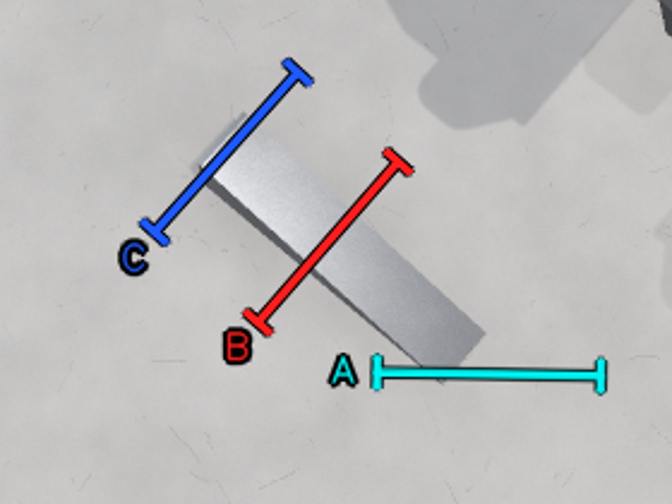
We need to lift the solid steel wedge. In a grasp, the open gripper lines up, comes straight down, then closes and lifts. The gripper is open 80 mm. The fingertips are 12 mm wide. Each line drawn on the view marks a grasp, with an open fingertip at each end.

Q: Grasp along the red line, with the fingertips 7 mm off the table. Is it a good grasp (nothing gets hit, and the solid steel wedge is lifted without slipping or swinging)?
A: Yes.
